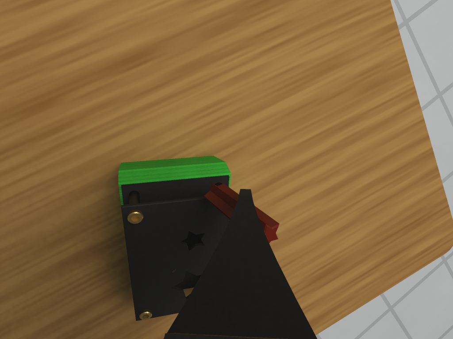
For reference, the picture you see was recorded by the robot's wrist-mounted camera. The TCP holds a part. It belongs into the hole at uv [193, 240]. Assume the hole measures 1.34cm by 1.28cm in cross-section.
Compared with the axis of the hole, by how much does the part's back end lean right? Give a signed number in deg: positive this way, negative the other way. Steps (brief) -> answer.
Tip at [214, 192]
30 mm back along its center line: [254, 223]
If it were straight, that would be at [232, 238]
The difference has a component of 25.1 px right
At about 2.67 px/mm, that's 25.1 / 2.67 = 9.4 mm
Its back end leans asin(9.4 / 30) = 18° that way, so its tip points left
=> +18
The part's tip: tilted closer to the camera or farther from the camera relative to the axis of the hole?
Farther
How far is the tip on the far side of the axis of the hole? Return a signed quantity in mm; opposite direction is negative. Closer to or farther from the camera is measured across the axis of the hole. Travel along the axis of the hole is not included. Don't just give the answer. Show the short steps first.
Tip at [214, 192], hole at [193, 240]
Gap along the axis ≈ 3.9 mm
Pushed straight in, it lands at [212, 187]
Its miss has a component of 44.8 px closer to the camera
Scale that way ≈ 1.61 px/mm
Offset = 44.8 / 1.61 = 27.8 mm
=> -27.8
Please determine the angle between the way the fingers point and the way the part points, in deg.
35
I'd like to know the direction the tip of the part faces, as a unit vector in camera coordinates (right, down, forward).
[-0.52, -0.34, 0.78]
